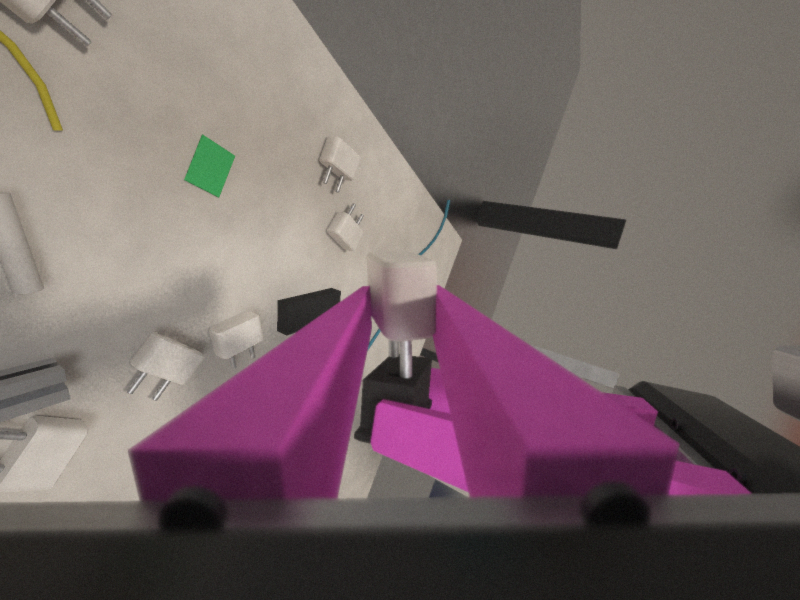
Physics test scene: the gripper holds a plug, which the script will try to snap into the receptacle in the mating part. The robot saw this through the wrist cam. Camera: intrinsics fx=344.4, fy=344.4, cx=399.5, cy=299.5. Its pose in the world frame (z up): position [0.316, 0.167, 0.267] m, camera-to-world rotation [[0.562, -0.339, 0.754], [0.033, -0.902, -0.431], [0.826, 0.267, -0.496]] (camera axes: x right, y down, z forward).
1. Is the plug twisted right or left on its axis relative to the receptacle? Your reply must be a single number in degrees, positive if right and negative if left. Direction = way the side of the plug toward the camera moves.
29
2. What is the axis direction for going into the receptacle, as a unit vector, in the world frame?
[-0.29, -0.95, 0.15]
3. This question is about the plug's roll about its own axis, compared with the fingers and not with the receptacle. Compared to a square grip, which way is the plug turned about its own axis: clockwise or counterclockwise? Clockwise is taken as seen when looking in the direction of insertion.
Counterclockwise
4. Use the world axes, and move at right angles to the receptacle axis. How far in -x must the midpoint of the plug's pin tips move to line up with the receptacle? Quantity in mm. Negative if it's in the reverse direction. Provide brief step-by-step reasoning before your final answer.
Move right ≈ 0.8 mm, along [0.52, -0.03, 0.85]
Move away from the camera ≈ 3.8 mm, along [0.80, -0.32, -0.50]
x: 0.8 × 0.52 + 3.8 × 0.8 = 3.5 mm
So: -3.5
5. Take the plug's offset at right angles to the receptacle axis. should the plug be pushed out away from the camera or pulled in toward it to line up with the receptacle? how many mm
pushed out away from the camera, 3.8 mm
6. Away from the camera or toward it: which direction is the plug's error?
Toward the camera.
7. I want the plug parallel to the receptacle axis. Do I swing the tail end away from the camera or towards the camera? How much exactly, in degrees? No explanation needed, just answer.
7° away
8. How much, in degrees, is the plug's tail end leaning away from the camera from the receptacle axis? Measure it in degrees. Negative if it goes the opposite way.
-7
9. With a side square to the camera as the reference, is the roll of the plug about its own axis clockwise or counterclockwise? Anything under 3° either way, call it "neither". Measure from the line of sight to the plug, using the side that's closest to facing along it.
Counterclockwise
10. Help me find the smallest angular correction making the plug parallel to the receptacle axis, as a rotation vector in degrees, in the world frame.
[0, -1, -9]
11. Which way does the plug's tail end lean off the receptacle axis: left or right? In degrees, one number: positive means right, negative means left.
-5
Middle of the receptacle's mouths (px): (401,367)
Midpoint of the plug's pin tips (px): (399,365)
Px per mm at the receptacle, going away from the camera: 0.8
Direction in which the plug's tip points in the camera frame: [0.01, 0.97, 0.24]
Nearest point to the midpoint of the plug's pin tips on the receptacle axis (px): (401,363)
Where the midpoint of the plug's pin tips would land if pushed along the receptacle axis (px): (399,370)
